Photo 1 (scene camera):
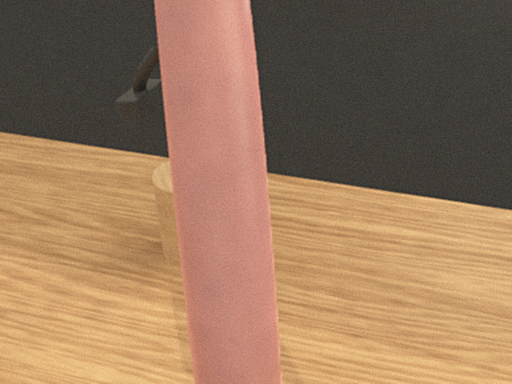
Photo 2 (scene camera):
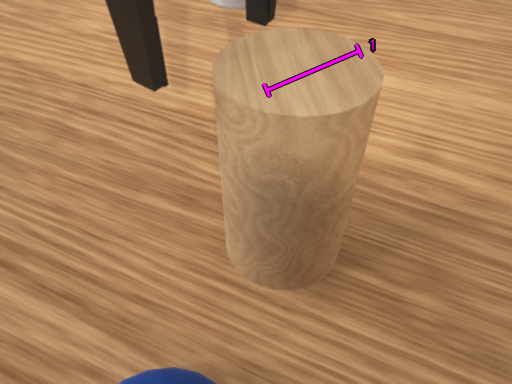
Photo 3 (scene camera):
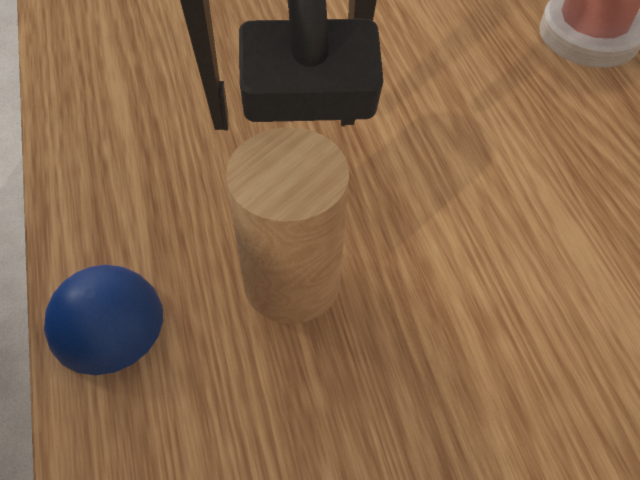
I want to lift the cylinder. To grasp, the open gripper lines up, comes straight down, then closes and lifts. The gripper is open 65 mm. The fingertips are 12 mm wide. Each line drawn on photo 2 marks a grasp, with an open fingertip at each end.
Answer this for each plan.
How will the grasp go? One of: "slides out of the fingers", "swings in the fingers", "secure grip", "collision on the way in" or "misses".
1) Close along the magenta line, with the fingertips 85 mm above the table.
collision on the way in
